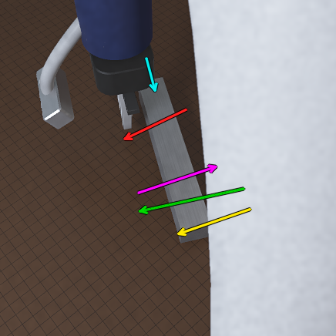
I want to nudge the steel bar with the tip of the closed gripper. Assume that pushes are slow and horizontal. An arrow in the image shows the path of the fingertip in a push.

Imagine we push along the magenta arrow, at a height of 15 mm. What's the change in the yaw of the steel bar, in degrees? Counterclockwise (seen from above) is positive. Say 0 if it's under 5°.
33

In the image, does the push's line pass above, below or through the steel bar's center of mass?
Below it

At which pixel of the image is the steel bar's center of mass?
(170, 153)

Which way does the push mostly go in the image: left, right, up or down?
right

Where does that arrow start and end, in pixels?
From (138, 192) to (215, 166)
